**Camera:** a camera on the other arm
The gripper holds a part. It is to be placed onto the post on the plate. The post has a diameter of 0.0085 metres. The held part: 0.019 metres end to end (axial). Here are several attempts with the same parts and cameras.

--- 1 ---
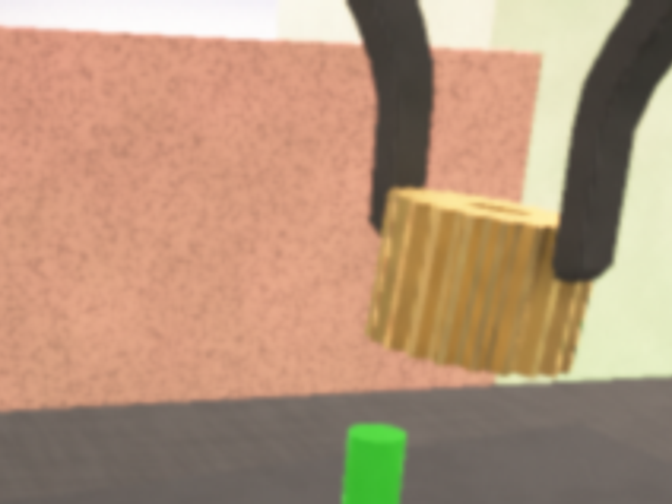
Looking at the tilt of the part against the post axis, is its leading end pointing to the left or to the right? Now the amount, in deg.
5° left
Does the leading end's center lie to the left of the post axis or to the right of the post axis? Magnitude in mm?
11.7 mm right
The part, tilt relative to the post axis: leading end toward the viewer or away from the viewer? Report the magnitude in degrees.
3° toward
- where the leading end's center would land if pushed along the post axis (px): (457, 427)

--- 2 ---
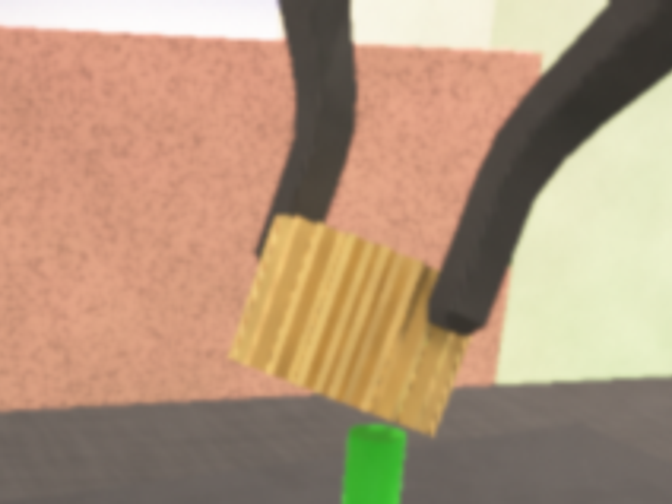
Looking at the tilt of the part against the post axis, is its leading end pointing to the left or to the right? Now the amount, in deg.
16° left
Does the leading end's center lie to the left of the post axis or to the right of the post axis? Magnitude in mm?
7.0 mm left
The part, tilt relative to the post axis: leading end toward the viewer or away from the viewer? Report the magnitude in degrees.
15° toward
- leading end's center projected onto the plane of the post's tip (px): (327, 443)

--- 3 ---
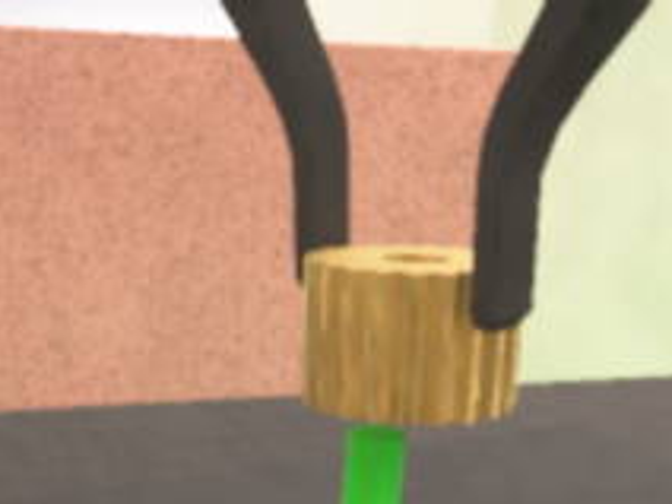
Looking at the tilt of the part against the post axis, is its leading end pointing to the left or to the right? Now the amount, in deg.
3° right
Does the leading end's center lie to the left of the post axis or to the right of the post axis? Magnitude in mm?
3.9 mm right
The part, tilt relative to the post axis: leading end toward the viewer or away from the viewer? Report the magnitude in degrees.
3° toward
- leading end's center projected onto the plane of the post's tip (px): (403, 435)

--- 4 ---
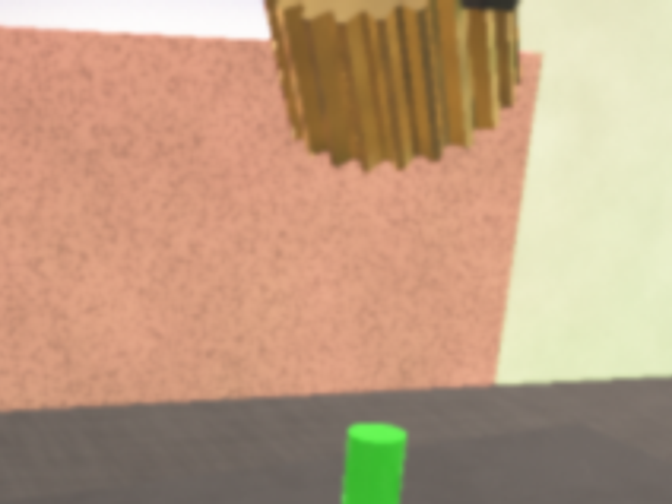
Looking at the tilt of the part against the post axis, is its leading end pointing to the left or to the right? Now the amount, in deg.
12° right
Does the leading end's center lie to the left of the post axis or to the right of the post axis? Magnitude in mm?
1.1 mm left
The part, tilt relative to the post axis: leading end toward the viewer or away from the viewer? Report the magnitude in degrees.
30° away
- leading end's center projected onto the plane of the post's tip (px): (370, 427)

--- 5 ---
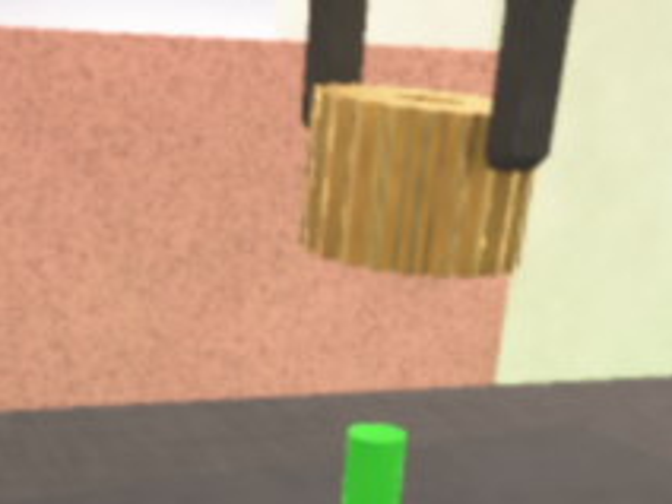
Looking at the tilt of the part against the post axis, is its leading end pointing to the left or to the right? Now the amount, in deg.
2° left
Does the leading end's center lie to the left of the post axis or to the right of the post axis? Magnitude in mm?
1.9 mm right
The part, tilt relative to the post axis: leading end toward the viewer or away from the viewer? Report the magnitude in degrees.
1° away
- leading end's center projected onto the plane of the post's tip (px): (391, 427)

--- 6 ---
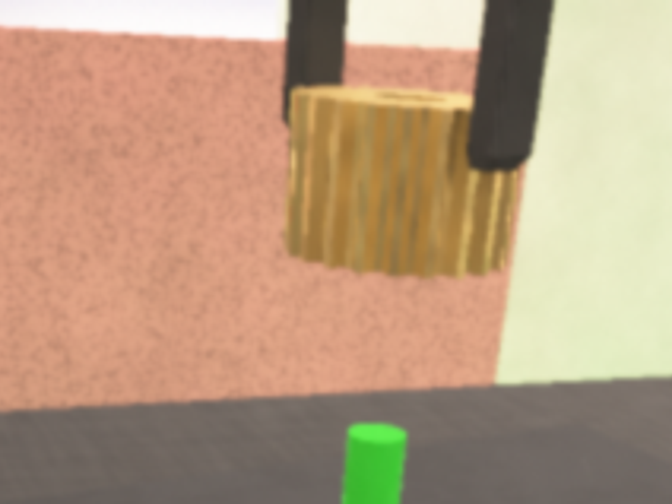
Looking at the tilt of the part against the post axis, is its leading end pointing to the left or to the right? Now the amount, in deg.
0°
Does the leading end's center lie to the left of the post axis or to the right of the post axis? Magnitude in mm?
0.0 mm
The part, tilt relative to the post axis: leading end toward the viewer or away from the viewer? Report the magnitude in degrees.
0°
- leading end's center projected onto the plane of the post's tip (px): (377, 433)
